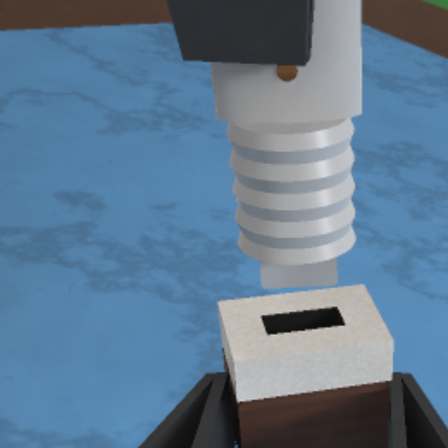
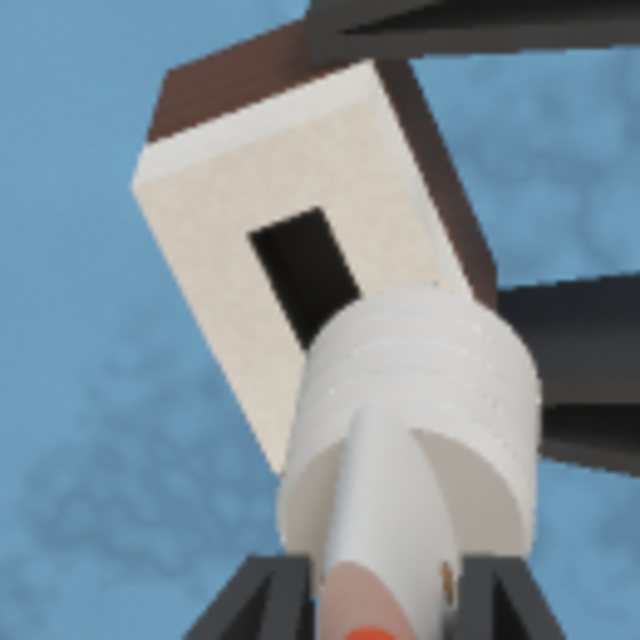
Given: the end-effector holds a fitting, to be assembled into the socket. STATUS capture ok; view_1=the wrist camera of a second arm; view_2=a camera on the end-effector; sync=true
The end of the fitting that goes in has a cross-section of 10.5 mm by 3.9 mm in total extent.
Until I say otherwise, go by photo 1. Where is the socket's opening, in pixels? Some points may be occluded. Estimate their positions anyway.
[303, 320]
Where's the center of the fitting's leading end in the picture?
[299, 281]
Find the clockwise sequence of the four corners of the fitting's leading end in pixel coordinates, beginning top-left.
[263, 276], [334, 273], [335, 285], [263, 289]
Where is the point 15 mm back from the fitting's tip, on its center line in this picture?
[293, 176]
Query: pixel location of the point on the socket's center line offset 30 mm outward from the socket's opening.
[296, 126]
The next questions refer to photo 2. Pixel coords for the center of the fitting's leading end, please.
[425, 352]
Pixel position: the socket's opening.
[318, 295]
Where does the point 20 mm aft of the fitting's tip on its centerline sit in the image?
[406, 510]
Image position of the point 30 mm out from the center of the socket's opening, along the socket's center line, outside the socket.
[289, 508]
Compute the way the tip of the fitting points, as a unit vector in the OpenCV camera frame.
[0.03, -0.60, 0.80]
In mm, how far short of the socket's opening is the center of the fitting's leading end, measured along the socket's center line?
11.2 mm
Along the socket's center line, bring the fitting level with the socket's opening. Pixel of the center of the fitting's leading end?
[429, 280]
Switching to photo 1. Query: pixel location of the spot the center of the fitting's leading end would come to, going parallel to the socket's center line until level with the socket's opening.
[301, 348]
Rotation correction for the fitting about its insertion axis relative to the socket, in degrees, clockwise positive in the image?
-10
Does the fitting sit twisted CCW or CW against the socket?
It sits twisted 10° CW.
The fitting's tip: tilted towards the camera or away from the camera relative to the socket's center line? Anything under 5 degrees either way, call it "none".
none
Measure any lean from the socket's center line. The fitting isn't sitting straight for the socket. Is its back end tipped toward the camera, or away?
Away
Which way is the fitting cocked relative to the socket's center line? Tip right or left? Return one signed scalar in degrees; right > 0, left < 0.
1
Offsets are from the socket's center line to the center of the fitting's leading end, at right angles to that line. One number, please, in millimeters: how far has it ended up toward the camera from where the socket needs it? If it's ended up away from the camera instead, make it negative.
+7.9 mm
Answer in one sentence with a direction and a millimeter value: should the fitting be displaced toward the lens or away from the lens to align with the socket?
It should be displaced 7.9 mm away from the lens.
